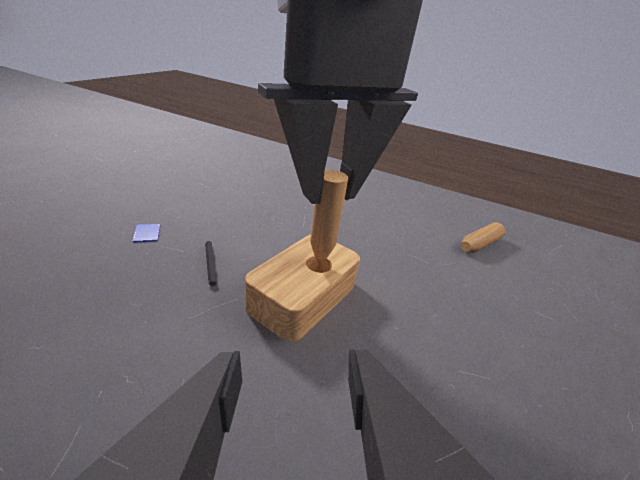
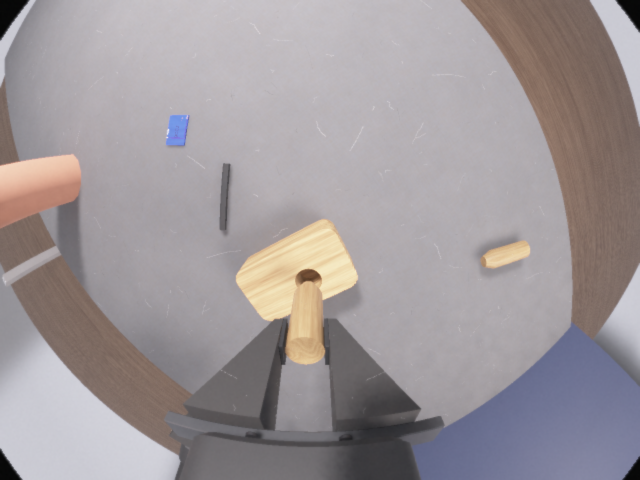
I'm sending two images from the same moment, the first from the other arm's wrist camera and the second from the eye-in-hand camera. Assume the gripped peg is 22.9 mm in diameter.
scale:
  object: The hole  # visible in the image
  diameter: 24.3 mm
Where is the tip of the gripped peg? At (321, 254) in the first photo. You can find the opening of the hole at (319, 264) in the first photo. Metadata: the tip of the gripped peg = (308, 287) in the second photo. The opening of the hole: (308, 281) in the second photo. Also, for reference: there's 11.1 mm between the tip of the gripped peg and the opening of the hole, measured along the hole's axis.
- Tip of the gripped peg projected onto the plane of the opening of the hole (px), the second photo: (308, 281)
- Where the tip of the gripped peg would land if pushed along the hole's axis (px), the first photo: (319, 264)
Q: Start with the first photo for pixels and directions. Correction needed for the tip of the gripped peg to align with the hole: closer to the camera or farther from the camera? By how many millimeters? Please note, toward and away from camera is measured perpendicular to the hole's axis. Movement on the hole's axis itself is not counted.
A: Farther, 1 mm
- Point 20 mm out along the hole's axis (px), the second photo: (307, 292)
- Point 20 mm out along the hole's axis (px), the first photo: (321, 246)
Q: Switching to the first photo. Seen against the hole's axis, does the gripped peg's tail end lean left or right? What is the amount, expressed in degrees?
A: 0 deg
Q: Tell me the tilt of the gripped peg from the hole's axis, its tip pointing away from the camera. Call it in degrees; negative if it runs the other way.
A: 0
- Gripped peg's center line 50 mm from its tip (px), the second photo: (306, 324)
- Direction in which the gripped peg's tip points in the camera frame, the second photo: [-0.02, -0.33, 0.95]
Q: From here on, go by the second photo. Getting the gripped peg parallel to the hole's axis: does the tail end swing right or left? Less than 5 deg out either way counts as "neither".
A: neither
